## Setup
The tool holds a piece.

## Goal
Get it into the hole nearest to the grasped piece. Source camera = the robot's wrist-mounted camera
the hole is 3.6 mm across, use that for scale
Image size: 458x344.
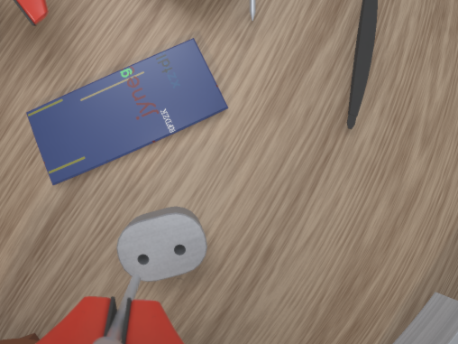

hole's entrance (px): (143, 259)
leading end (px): (137, 274)
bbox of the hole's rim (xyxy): [137, 254, 149, 264]
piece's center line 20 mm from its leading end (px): (128, 300)
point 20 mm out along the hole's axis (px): (135, 279)
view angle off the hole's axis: 17°
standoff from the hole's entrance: 11.4 mm
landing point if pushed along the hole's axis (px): (141, 264)
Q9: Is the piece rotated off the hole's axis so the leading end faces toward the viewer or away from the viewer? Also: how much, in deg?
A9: 0°
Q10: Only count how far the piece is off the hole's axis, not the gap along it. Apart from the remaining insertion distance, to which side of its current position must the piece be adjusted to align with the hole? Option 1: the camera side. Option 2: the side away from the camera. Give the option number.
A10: 1
